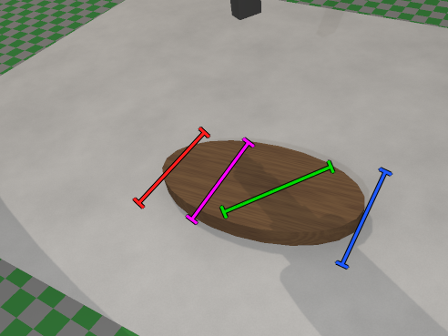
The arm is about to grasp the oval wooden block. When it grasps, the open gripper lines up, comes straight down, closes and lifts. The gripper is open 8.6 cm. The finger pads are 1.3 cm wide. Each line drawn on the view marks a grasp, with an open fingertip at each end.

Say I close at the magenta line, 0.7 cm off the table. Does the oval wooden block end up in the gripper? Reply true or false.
true
